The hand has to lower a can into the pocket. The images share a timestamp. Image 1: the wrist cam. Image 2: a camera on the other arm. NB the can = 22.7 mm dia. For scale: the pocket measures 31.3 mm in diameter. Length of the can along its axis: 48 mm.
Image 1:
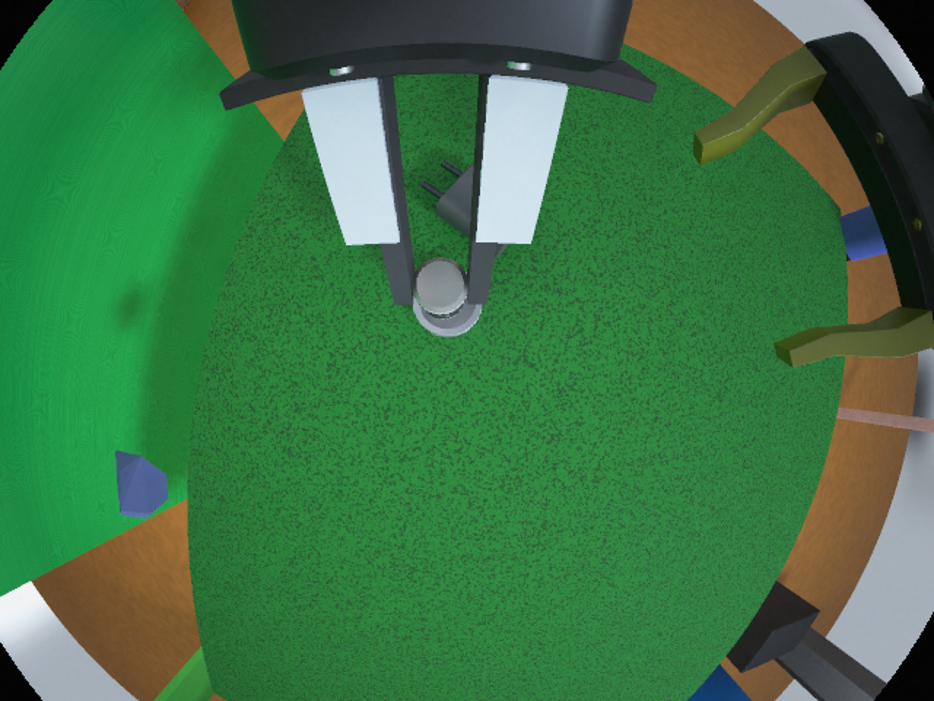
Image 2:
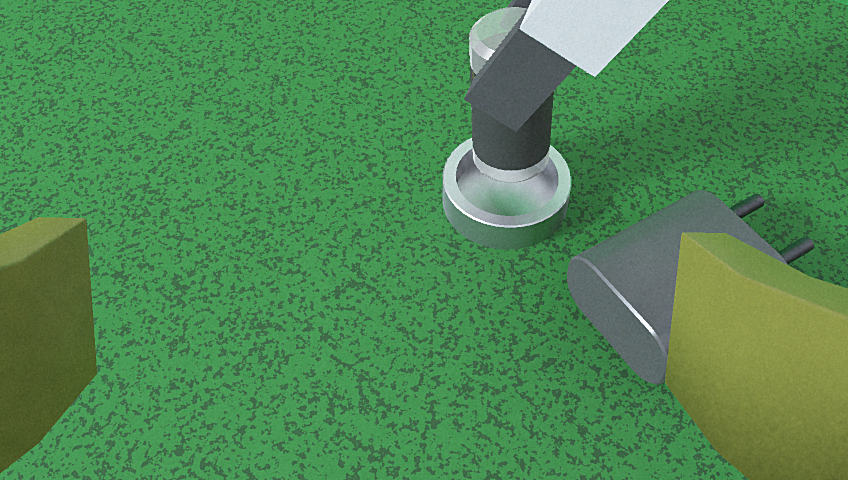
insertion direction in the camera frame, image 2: [0.01, 0.61, 0.80]
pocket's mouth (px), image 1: (447, 300)
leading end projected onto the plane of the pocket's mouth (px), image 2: (509, 171)
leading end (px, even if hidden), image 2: (510, 158)
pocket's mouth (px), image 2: (507, 176)
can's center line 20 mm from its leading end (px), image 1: (441, 293)

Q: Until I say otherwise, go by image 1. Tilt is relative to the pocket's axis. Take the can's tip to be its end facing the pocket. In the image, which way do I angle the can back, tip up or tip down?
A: Tip down
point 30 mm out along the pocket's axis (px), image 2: (514, 103)
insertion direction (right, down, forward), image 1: [-0.01, 0.01, 1.00]

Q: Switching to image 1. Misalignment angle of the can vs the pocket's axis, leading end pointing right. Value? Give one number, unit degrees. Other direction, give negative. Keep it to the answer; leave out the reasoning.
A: -0.6
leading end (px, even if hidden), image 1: (443, 298)
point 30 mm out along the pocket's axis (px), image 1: (445, 289)

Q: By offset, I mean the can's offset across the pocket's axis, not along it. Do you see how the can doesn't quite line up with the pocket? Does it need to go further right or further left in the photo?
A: It needs to go further right.

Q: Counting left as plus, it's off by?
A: 2.2 mm
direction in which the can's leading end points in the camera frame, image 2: [0.07, 0.61, 0.79]
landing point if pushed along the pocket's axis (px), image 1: (443, 300)
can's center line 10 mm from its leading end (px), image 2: (511, 135)
